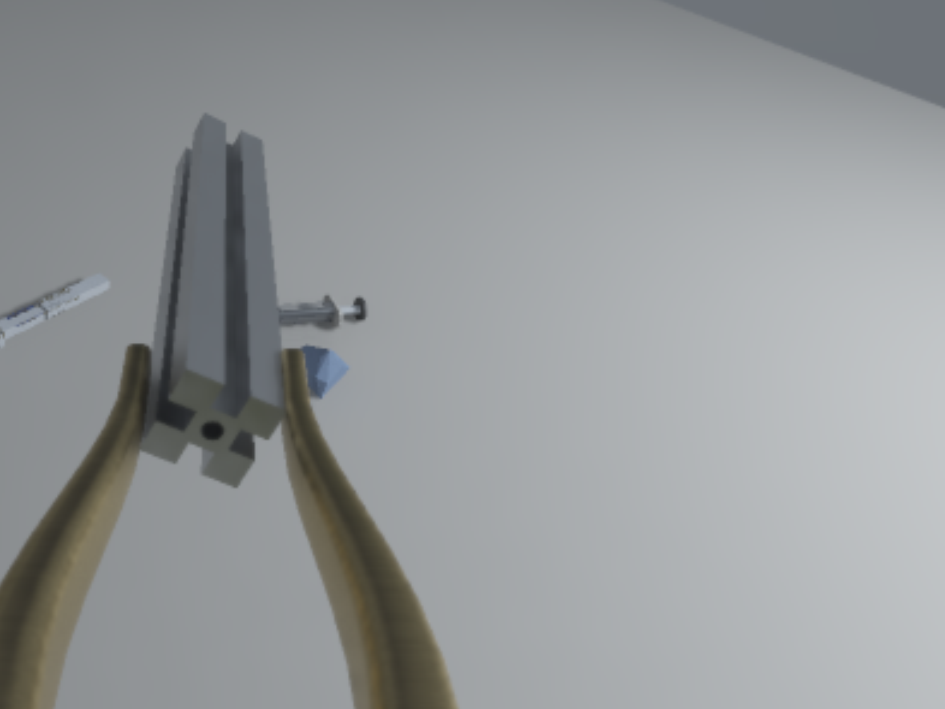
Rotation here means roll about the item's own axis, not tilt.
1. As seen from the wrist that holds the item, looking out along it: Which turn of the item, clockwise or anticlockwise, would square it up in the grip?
anticlockwise

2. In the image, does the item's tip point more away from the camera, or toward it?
away
